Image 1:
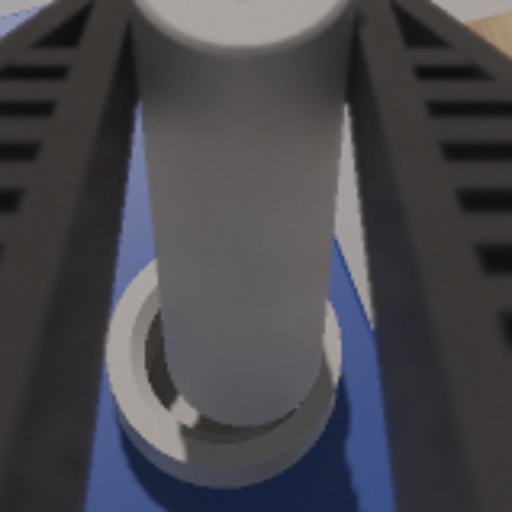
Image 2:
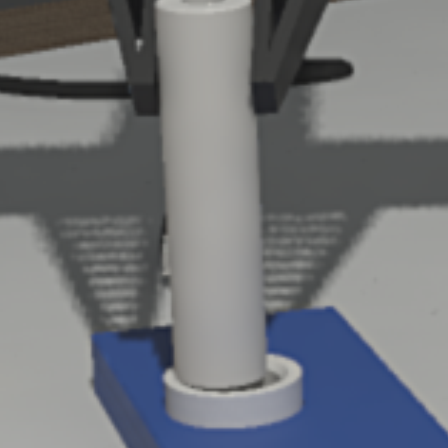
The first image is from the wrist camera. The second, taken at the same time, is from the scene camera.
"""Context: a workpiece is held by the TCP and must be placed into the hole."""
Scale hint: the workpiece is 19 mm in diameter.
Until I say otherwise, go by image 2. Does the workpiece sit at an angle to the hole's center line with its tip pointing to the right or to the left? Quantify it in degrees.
0 degrees
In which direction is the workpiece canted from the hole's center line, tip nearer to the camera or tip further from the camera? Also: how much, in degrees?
1 degree further
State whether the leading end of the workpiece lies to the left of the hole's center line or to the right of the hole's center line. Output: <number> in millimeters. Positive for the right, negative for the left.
-2.4
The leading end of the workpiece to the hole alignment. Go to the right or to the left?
right
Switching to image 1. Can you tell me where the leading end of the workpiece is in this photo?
[244, 346]
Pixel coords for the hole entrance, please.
[224, 346]
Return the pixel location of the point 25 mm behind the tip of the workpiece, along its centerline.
[243, 252]
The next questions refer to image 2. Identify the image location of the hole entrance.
[232, 374]
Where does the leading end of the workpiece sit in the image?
[221, 372]
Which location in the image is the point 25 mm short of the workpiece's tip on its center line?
[215, 257]
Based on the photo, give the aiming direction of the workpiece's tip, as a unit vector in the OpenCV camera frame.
[0.04, 0.94, 0.35]
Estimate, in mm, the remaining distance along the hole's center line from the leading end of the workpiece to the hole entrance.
0.4 mm
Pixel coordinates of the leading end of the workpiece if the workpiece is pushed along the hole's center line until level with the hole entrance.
[221, 374]
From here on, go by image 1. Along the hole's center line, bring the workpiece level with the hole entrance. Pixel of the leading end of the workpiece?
[244, 347]
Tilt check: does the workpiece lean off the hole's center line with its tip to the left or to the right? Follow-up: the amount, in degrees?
1 degree right
